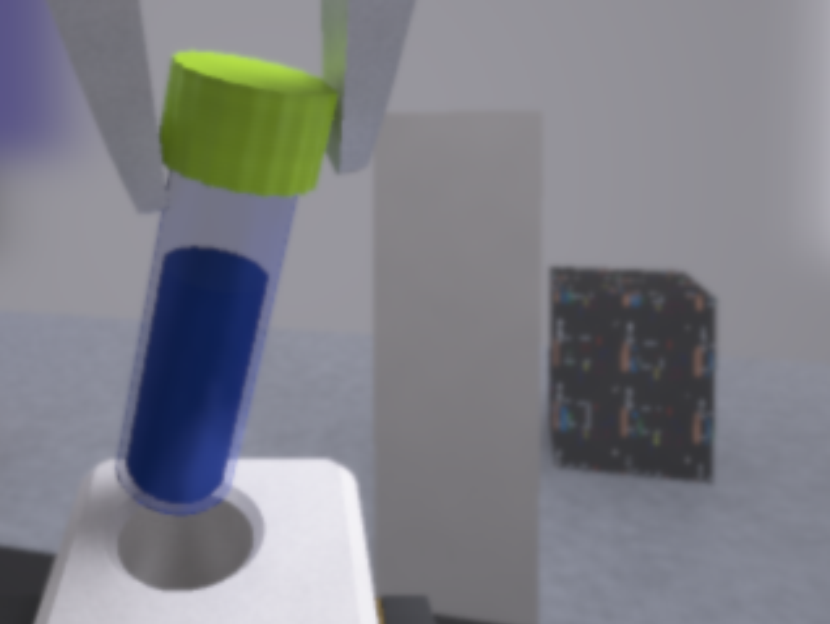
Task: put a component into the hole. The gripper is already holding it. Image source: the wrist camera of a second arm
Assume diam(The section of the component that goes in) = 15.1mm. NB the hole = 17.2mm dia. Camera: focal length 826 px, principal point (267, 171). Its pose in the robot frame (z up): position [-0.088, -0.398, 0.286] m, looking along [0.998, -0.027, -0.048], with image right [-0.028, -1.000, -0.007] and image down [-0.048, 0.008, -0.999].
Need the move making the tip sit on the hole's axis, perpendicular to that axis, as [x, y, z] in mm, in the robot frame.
[-3.8, -1.7, -1.0]

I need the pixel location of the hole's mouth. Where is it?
(185, 529)

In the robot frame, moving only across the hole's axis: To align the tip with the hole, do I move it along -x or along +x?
-x

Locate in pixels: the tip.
(173, 478)

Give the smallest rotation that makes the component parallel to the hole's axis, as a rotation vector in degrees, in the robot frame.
[-11, -1, -3]

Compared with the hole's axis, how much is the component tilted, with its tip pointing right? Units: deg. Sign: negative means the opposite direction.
-12

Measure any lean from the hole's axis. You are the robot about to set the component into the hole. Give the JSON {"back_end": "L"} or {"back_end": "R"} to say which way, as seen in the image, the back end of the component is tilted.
{"back_end": "R"}

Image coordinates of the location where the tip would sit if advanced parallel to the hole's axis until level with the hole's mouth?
(174, 508)

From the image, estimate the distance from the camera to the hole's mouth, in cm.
11.4 cm

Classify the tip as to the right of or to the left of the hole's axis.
Left

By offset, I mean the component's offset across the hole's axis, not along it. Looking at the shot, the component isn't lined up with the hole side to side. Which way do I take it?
Right

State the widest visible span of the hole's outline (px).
137 px

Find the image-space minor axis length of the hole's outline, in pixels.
96 px

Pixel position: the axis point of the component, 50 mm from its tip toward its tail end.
(249, 103)

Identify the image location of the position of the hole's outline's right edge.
(253, 523)

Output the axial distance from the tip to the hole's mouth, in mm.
4.6 mm

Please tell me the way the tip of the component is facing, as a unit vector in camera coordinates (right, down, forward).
[-0.20, 0.94, 0.27]

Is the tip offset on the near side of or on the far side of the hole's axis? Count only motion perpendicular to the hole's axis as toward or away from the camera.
Far side

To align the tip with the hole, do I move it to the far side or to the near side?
Near side

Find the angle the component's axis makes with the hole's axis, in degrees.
12°
